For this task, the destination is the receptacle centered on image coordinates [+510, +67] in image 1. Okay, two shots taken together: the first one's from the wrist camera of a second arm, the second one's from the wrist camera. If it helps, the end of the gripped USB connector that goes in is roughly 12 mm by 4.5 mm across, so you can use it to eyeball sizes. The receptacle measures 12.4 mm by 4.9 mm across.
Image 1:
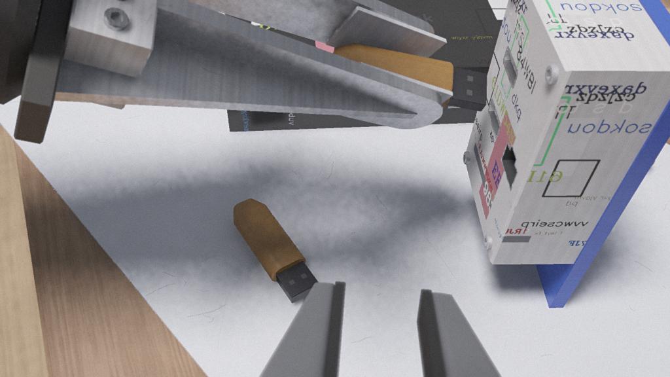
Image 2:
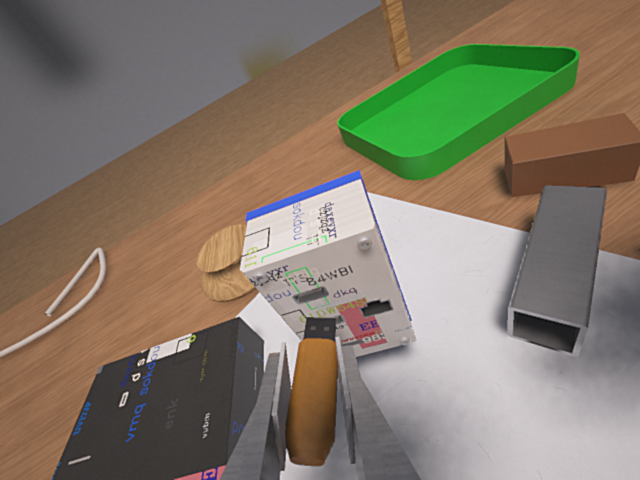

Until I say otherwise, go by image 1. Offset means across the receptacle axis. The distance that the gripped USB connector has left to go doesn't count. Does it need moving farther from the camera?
No.

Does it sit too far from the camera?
Yes.

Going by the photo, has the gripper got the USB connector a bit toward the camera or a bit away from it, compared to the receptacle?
A bit away from the camera, 6 mm.

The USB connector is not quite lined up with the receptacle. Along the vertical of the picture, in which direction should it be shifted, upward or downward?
Upward

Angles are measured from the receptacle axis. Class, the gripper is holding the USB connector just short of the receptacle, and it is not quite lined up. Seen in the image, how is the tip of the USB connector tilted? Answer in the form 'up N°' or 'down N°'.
down 11°

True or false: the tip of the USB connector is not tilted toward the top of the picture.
True
